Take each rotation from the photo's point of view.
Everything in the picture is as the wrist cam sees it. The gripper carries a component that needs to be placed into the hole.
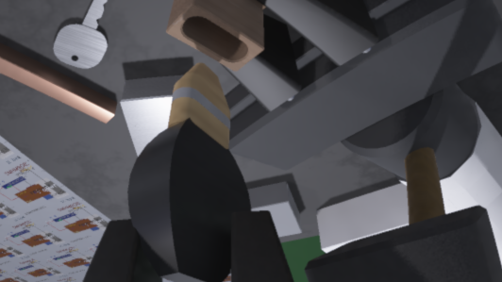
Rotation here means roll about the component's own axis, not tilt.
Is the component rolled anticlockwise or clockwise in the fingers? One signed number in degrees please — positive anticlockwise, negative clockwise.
29.4
